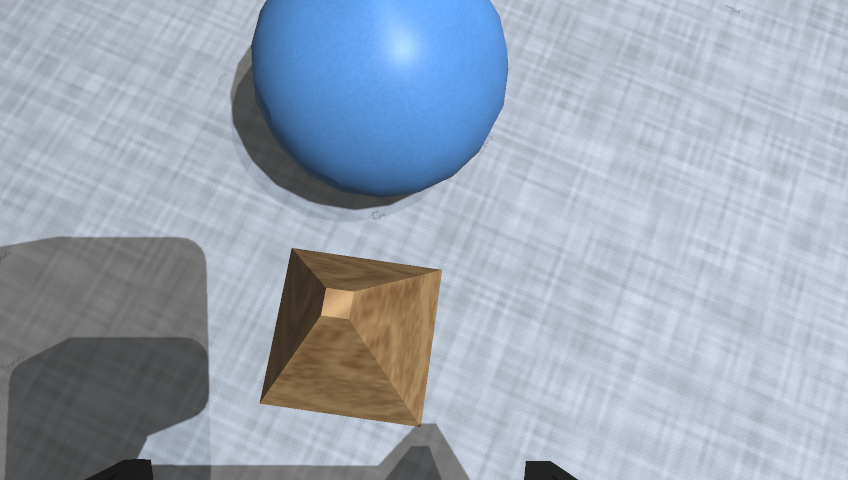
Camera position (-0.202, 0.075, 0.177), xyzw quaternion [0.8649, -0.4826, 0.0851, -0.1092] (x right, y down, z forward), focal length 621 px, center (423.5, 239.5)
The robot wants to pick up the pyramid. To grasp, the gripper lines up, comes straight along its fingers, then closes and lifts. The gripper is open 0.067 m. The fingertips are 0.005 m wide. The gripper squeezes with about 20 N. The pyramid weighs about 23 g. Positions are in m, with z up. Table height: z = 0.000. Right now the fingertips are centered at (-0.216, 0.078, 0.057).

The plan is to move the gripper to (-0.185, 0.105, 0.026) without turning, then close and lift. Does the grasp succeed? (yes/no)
yes

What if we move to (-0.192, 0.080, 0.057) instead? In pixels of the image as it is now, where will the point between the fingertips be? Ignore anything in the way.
(400, 350)
